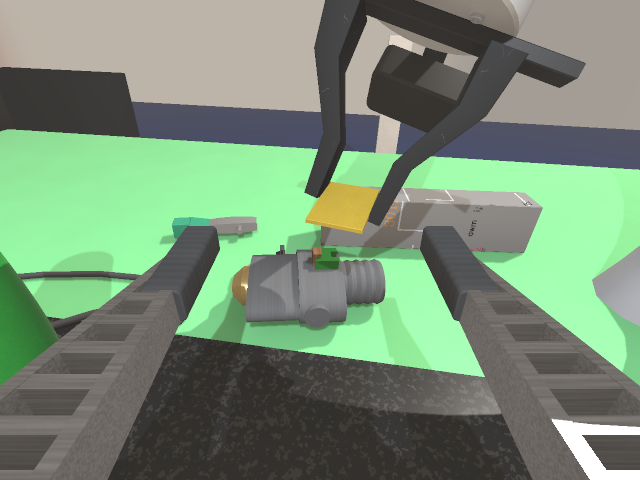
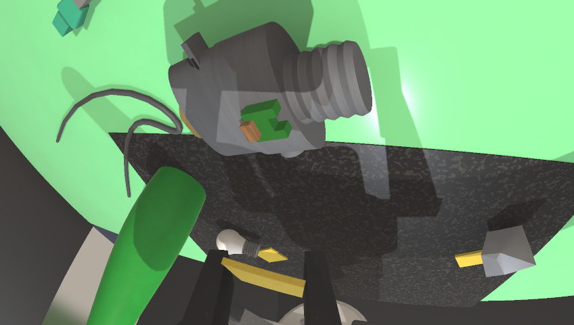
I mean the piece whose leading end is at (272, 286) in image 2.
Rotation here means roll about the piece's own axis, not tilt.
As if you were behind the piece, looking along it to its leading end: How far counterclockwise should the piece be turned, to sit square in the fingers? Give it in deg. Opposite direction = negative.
+16
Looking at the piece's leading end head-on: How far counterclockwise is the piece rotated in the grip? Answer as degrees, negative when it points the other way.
+16
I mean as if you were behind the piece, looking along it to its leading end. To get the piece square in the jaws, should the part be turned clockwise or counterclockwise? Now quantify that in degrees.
16 degrees counterclockwise
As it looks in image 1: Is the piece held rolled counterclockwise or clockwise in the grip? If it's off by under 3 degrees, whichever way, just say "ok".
Counterclockwise
